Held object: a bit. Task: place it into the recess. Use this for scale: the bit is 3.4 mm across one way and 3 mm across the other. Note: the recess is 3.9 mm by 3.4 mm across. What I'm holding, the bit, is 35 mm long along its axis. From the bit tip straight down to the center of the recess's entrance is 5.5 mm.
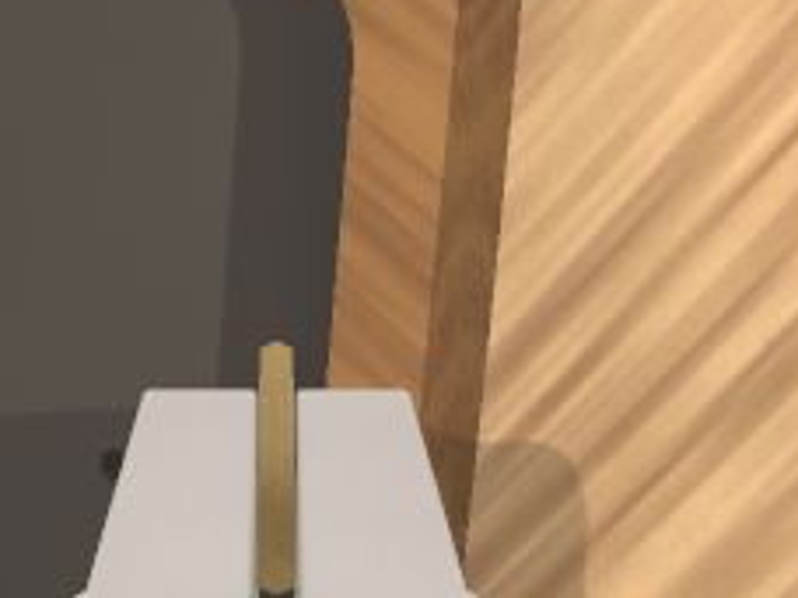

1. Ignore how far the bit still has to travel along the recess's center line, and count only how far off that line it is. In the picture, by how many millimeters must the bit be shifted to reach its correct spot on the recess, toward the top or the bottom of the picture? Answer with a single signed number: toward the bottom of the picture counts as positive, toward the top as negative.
+4 mm

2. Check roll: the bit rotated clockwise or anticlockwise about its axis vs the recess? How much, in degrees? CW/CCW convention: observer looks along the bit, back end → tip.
Can't tell exactly from this view: probably between 5 degrees clockwise and 25 degrees anticlockwise. I'd look again from closer, or from another side.

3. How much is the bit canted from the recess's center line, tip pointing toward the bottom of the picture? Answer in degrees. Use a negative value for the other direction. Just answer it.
-27

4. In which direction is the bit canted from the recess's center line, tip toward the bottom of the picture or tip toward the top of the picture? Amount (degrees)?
27 degrees up

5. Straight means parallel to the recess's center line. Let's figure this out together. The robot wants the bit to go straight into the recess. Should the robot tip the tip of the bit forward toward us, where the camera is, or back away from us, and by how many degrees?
Forward toward us, 17 degrees.

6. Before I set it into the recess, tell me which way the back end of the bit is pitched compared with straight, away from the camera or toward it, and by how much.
Toward the camera by 17°

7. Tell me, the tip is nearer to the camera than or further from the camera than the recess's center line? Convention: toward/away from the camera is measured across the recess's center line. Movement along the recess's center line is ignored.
Nearer

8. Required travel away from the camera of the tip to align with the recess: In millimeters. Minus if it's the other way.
25
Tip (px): (276, 356)
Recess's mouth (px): (114, 466)
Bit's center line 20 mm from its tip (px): (276, 469)
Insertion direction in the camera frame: [0.43, -0.19, 0.88]
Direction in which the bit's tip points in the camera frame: [0.00, -0.50, 0.86]
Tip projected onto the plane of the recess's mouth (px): (301, 347)
